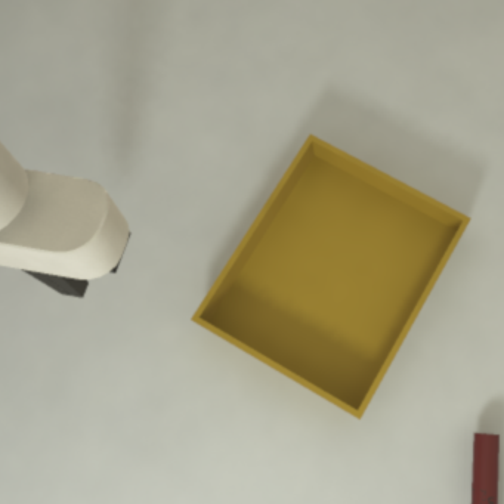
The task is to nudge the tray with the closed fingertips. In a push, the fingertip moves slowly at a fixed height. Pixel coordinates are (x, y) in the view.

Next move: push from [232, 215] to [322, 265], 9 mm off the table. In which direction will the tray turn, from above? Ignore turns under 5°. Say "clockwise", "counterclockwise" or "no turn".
no turn
